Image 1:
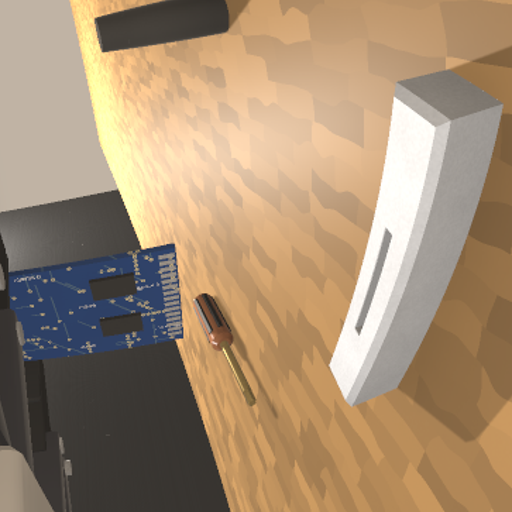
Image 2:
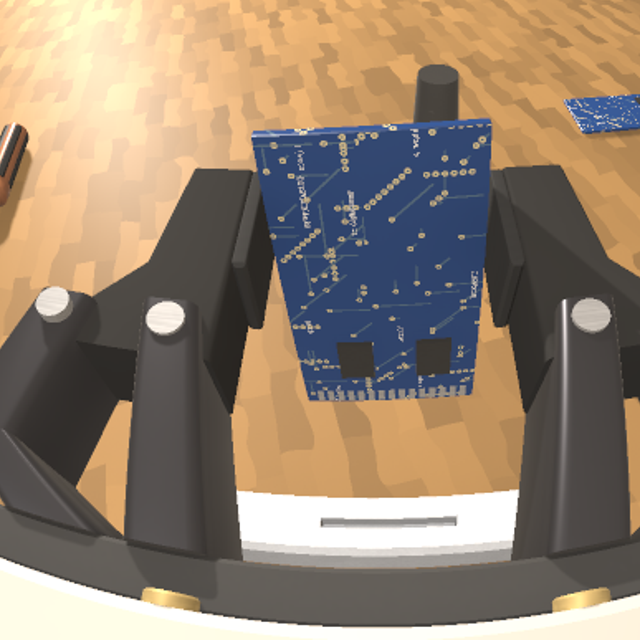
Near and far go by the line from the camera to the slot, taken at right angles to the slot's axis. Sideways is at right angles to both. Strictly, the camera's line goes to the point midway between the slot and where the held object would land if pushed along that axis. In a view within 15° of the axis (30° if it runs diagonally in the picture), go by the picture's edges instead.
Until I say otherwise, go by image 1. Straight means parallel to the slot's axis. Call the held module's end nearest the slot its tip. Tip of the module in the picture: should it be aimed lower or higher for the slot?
higher
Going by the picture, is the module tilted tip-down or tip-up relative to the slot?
tip-down
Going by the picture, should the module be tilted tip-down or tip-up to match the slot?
tip-up
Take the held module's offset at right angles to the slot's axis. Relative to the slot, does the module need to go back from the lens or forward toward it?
Forward toward the lens, 10 mm.
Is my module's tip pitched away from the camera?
No.
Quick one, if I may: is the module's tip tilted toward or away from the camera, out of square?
Toward
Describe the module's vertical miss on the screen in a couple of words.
Too far up
